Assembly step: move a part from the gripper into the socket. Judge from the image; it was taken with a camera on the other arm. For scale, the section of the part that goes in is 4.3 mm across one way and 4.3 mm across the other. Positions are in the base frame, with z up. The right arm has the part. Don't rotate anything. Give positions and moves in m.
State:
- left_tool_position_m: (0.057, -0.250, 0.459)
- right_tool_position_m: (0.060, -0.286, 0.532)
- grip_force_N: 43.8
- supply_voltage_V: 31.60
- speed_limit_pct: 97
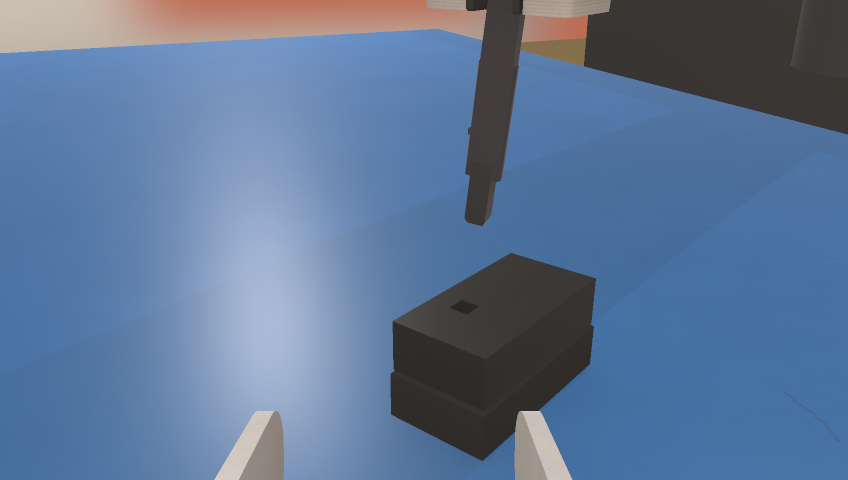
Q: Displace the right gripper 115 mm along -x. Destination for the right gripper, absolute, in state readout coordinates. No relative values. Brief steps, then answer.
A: Now at (0.060, -0.286, 0.532)
Move by (-0.115, 0.000, 0.000)
x: 0.060 - 0.115 = -0.055
y: -0.286 + 0.000 = -0.286
z: 0.532 + 0.000 = 0.532
Answer: (-0.055, -0.286, 0.532)
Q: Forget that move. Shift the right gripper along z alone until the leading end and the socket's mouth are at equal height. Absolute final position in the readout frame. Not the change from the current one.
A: (0.060, -0.286, 0.512)
